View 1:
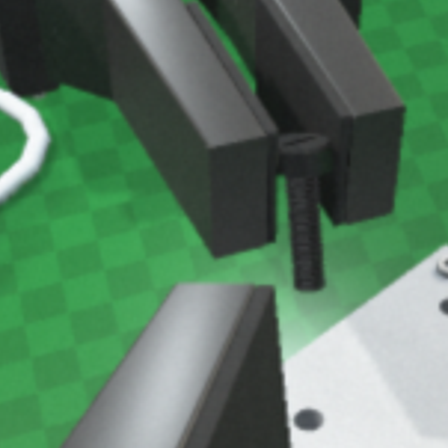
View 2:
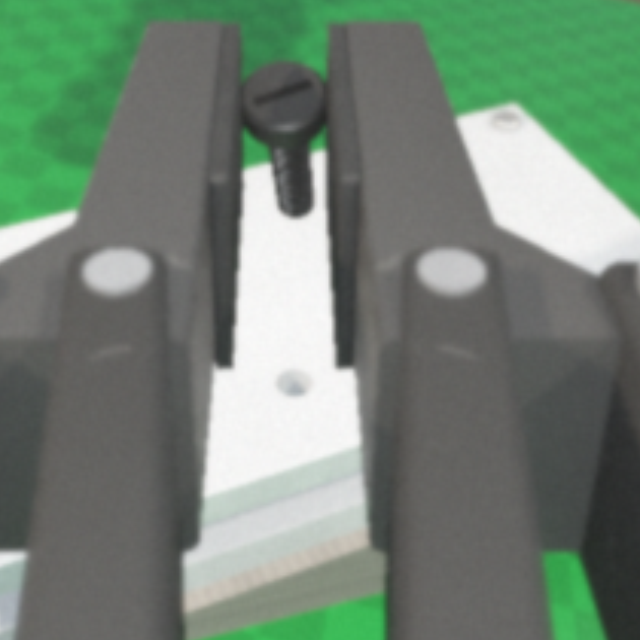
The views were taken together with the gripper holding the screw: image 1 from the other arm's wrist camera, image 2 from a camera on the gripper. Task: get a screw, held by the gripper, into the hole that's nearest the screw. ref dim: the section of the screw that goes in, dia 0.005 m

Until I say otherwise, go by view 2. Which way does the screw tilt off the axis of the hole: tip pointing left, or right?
right

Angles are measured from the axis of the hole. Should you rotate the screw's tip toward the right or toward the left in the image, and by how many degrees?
Toward the left, 4°
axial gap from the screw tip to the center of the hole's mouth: 31 mm
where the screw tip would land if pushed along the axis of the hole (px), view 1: (310, 422)
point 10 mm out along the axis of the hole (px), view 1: (308, 379)
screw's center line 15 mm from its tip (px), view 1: (302, 191)
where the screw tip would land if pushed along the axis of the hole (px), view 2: (293, 379)
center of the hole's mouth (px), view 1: (308, 419)
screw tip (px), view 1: (309, 286)

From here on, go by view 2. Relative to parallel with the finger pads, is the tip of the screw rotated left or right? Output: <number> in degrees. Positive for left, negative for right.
-4
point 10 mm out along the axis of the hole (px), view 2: (294, 330)

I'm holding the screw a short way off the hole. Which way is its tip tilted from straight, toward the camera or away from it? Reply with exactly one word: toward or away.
away

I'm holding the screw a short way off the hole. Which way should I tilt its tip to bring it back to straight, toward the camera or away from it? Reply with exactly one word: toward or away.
toward
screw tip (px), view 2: (296, 203)
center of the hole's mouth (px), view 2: (294, 382)
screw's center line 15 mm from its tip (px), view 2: (287, 132)
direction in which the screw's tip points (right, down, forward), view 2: [0.07, 0.57, 0.82]

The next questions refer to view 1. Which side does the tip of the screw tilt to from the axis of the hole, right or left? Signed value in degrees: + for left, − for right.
-4

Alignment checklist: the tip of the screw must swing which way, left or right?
left

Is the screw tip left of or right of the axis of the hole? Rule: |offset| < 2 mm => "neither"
neither
